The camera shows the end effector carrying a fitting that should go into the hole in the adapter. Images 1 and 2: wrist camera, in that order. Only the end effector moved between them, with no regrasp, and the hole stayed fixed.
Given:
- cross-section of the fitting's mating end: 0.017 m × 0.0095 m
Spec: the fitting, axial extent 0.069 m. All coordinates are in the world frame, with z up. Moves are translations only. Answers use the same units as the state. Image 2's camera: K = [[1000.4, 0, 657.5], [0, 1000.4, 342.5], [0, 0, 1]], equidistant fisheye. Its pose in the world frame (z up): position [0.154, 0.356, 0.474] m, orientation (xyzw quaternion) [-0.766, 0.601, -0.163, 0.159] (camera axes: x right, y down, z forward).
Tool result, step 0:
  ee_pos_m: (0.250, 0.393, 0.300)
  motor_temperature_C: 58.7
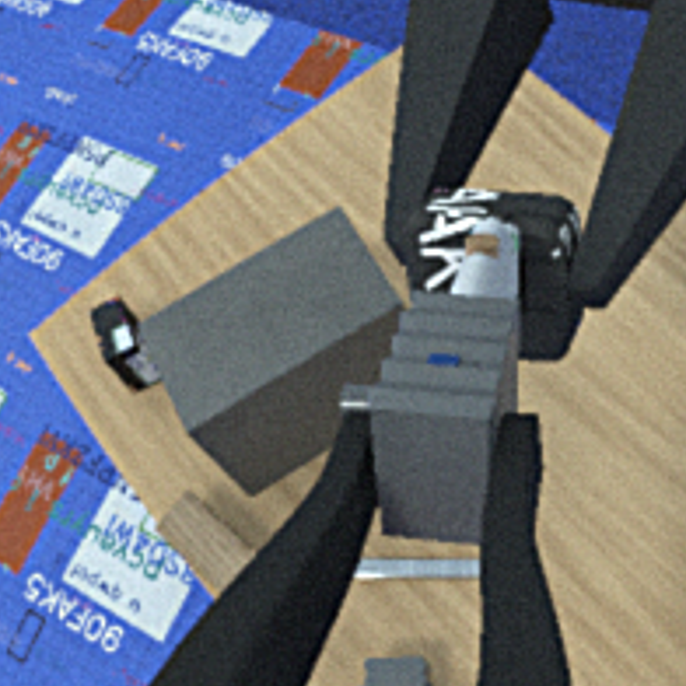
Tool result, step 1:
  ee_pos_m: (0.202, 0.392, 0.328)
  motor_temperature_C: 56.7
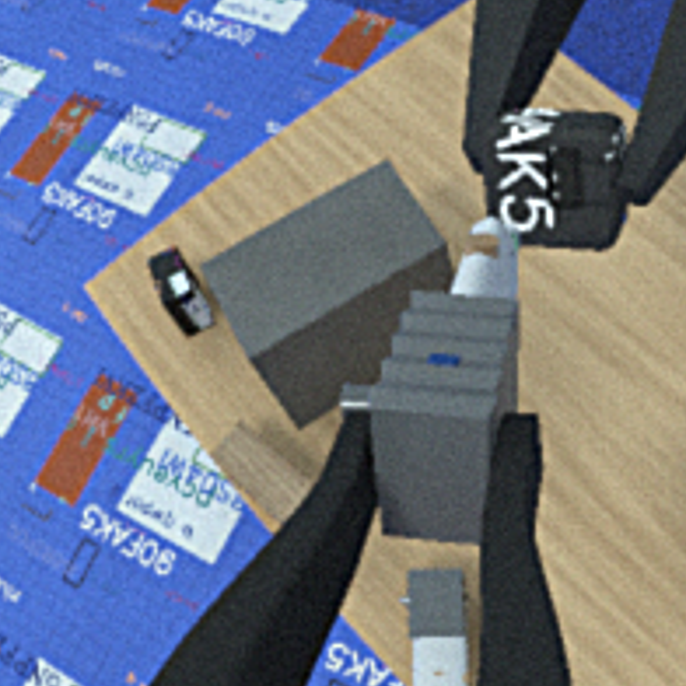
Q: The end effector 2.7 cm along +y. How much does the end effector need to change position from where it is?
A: (0.000, 0.027, 0.000)
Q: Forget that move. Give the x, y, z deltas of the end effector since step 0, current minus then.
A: (-0.048, -0.001, 0.028)
